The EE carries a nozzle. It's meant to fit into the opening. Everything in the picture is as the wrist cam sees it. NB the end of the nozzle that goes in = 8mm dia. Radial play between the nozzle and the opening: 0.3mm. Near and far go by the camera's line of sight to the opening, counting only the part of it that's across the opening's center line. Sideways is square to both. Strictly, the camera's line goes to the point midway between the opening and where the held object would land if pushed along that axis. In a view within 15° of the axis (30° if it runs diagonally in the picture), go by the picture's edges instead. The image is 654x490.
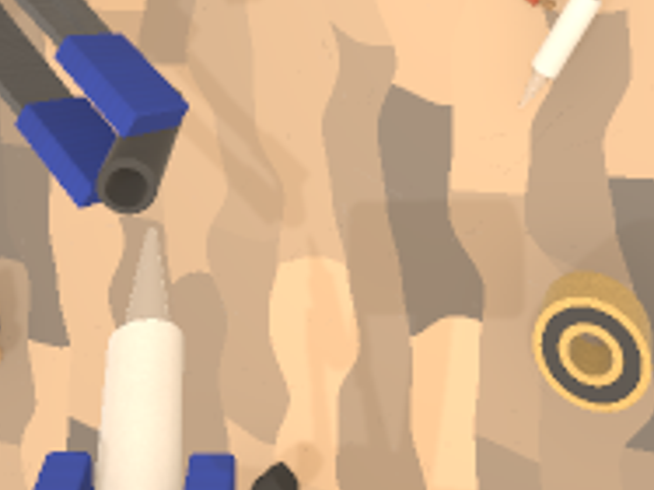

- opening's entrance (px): (126, 187)
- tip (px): (151, 230)
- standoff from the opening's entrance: 9 mm
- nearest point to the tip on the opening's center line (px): (114, 216)
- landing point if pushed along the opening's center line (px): (161, 201)
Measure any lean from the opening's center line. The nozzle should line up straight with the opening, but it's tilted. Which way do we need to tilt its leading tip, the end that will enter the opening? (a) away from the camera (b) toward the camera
a
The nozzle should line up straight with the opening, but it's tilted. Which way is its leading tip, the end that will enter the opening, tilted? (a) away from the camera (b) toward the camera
b
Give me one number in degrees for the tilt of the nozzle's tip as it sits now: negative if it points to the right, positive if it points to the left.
+14.1°
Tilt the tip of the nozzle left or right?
Right
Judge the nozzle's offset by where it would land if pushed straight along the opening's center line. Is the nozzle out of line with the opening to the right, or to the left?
right
